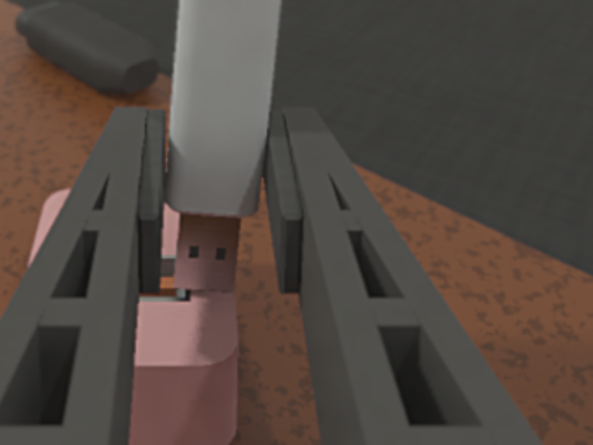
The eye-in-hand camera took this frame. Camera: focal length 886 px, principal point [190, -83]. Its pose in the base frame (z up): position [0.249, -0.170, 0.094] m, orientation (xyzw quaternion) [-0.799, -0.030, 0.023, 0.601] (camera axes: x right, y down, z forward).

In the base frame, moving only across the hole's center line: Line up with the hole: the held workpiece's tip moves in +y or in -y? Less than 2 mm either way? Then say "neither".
neither
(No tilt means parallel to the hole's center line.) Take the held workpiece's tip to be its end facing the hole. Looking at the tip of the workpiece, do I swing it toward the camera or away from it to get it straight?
Away
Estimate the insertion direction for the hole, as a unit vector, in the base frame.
[0.00, 0.00, -1.00]
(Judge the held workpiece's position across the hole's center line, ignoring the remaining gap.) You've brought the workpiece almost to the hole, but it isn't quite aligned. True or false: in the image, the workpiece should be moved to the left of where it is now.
True
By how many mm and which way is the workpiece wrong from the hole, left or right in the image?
6.8 mm right
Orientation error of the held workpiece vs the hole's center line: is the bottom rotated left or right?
left
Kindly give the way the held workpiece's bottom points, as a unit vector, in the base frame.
[-0.07, -0.08, -0.99]
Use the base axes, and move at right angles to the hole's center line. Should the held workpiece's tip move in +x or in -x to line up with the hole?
-x
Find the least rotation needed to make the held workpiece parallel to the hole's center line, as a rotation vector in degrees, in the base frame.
[5, -4, 0]
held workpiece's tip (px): [203, 275]
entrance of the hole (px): [153, 277]
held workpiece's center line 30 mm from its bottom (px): [222, 67]
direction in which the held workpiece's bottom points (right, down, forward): [-0.08, 0.98, 0.21]
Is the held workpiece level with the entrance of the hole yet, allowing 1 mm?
yes
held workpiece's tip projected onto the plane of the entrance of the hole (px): [203, 278]
